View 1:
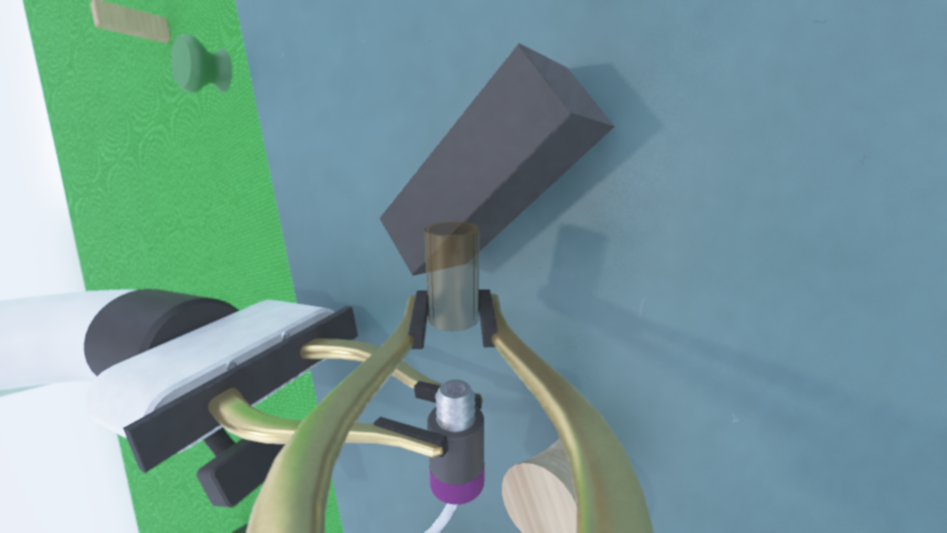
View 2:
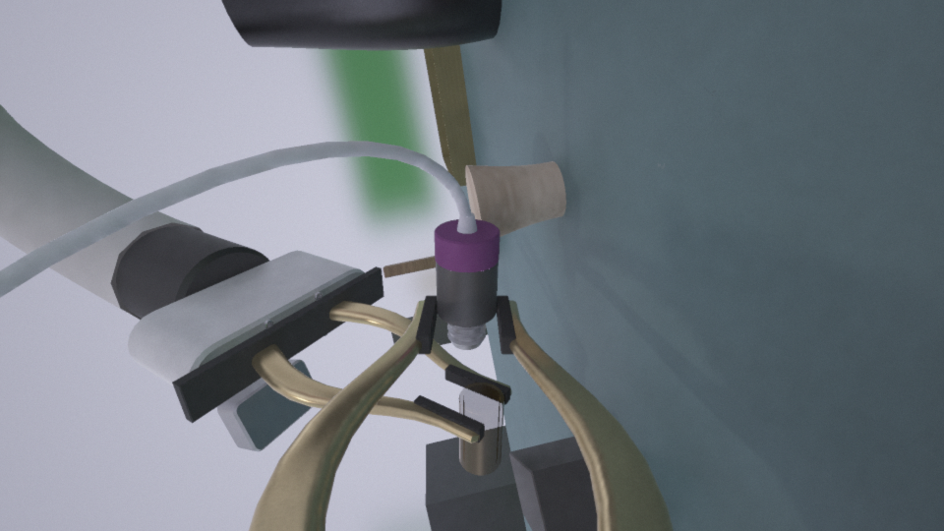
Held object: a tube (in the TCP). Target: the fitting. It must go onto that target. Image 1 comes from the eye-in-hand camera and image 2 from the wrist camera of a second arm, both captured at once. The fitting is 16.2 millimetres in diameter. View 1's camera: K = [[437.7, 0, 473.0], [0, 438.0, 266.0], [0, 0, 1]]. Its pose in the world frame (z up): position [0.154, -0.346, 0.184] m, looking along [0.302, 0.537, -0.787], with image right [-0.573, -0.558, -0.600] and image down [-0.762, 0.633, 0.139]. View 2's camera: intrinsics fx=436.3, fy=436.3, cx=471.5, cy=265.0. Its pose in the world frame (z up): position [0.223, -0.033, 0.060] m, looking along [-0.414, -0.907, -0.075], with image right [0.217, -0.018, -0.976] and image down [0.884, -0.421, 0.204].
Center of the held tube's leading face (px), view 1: (453, 319)
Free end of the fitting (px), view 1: (455, 388)
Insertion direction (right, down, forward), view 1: [0.00, 0.93, 0.36]
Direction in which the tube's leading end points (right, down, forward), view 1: [0.00, 0.93, 0.36]
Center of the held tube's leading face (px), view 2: (481, 397)
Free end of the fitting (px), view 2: (466, 340)
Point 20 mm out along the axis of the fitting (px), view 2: (466, 377)
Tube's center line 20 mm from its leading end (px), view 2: (480, 430)
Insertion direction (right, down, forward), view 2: [0.01, -0.89, -0.45]
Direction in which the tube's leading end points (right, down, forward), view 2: [0.01, -0.89, -0.45]
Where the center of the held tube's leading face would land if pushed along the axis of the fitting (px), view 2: (482, 346)
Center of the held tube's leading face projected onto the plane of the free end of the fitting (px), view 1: (455, 377)

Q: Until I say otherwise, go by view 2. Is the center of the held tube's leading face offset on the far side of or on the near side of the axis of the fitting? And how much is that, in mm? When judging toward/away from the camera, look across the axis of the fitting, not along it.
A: Near side, 3.8 mm
